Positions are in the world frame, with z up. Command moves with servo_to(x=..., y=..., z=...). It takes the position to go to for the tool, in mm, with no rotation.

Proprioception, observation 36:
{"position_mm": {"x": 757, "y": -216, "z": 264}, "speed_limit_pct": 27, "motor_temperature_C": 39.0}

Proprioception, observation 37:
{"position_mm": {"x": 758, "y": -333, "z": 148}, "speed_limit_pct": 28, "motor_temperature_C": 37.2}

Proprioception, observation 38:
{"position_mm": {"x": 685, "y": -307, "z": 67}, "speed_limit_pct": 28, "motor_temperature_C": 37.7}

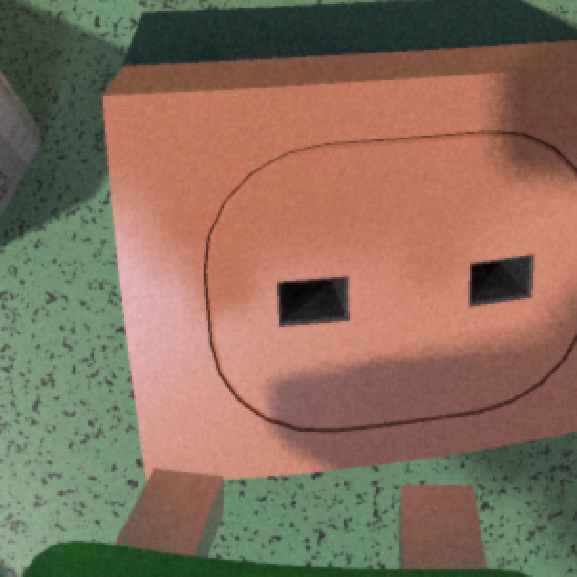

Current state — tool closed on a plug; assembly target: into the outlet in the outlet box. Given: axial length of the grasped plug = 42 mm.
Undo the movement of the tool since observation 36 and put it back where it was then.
servo_to(x=757, y=-216, z=264)
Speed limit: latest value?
28%
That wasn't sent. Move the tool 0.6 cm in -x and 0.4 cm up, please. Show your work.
Now at {"x": 685, "y": -307, "z": 67}
Move by {"x": -6, "y": 0, "z": 4}
x: 685 - 6 = 679
y: -307 + 0 = -307
z: 67 + 4 = 71
=> servo_to(x=679, y=-307, z=71)
